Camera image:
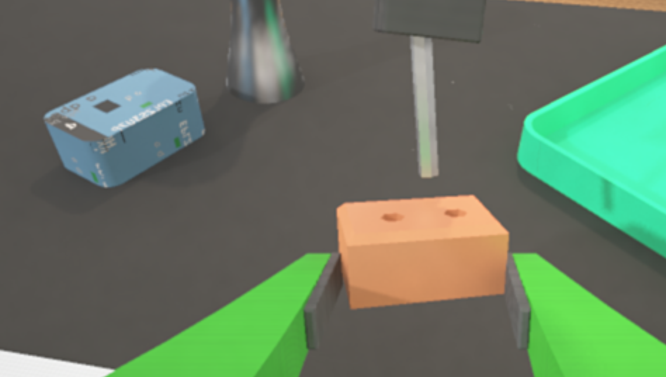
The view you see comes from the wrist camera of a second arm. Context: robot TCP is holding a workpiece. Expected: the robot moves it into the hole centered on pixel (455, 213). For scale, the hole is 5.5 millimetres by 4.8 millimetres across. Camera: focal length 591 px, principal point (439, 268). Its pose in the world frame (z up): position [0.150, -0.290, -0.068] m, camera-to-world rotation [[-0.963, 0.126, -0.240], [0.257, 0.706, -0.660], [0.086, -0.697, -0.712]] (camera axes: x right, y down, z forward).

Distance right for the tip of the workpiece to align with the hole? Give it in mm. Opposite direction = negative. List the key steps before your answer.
Tip at (428, 176), hole at (455, 213)
Gap along the axis ≈ 3.5 mm
Pushed straight in, it lands at (428, 190)
Its miss has a component of 27.3 px left
Scale that way ≈ 4.29 px/mm
Offset = 27.3 / 4.29 = 6.4 mm
So: 6.4
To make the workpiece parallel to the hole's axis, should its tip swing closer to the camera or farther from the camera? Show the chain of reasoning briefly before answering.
If it were straight, the workpiece would be seen about 73° from end-on
It's seen about 77° from end-on
Its back end leans 77 - 73 = 4° farther from the camera, so its tip points closer to the camera
So: Farther
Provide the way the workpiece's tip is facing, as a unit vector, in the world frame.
[-0.02, 0.42, -0.91]
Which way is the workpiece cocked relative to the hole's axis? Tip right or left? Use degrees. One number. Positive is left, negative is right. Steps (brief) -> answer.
Tip at (428, 176)
20 mm back along its center line: (423, 90)
If it were straight, that would be at (429, 91)
The difference has a component of 6.1 px left
At about 4.37 px/mm, that's 6.1 / 4.37 = 1.4 mm
Its back end leans asin(1.4 / 20) = 4° that way, so its tip points right
So: -4
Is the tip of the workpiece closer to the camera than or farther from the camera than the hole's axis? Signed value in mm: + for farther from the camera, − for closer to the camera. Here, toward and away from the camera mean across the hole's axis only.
15.9
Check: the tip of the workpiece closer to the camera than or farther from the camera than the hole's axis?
Farther
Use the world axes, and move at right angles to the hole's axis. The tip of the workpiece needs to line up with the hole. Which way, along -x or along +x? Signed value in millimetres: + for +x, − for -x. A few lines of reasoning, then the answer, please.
Move right ≈ 6.4 mm, along [-0.96, 0.27, 0.07]
Move farther from the camera ≈ -15.9 mm, along [-0.28, -0.90, -0.34]
x: 6.4 × -0.96 + -15.9 × -0.28 = -1.7 mm
So: -1.7
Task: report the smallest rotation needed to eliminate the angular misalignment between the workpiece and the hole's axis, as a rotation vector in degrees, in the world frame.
[-4, -3, -1]
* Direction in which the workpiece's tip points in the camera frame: [0.05, 0.93, 0.38]
